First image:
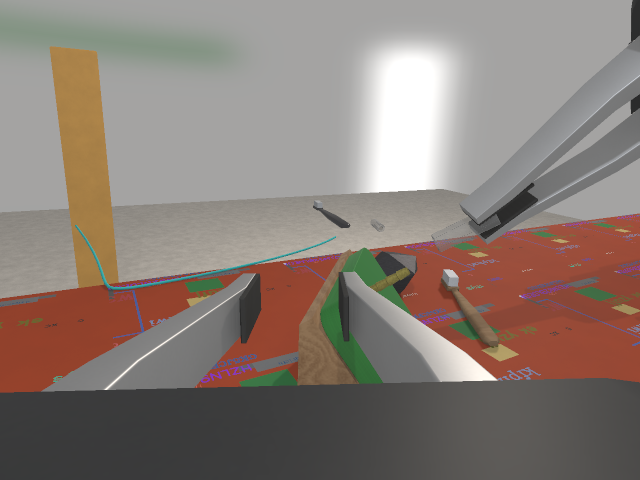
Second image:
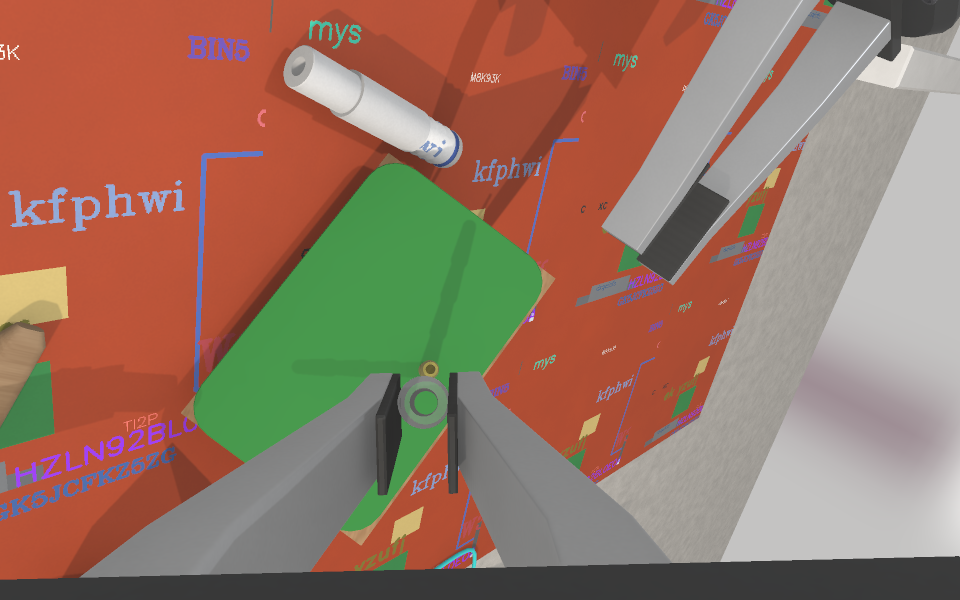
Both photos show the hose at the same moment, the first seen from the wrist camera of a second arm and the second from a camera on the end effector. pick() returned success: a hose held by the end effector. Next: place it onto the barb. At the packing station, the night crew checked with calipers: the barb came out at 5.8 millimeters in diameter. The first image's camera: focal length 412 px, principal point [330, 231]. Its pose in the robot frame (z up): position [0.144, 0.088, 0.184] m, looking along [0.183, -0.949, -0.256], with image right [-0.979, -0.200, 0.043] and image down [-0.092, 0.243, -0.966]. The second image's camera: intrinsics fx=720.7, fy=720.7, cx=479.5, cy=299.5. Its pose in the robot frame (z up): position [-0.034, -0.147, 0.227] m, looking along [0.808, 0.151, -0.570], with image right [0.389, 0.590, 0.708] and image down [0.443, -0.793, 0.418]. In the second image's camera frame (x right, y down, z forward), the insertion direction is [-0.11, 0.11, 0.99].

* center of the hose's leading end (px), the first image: [435, 243]
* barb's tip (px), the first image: [408, 270]
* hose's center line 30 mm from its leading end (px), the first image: [485, 219]
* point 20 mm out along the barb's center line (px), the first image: [439, 253]
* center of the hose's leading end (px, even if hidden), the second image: [425, 402]
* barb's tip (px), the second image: [430, 369]
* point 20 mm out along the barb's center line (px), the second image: [433, 368]
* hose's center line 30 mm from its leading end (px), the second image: [424, 402]
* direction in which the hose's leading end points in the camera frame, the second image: [-0.06, 0.14, 0.99]
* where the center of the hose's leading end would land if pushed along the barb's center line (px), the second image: [423, 400]
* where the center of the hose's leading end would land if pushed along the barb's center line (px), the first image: [405, 260]
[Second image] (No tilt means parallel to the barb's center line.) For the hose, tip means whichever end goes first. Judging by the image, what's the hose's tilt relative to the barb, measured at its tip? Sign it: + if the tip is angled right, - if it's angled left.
3°
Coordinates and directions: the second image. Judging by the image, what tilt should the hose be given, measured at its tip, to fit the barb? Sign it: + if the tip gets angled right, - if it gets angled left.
-3°
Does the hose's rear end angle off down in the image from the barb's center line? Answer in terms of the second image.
no
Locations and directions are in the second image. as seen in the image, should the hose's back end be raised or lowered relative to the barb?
it should be lowered.
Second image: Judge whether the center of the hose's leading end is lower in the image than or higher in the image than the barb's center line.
lower
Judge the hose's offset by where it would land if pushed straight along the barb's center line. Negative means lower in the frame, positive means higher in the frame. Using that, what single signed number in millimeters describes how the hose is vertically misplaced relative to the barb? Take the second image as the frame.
-9 mm
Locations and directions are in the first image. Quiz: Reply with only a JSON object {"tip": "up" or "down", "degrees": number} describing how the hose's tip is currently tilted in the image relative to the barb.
{"tip": "up", "degrees": 3}
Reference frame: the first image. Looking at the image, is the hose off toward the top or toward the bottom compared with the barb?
It's off toward the top of the image.
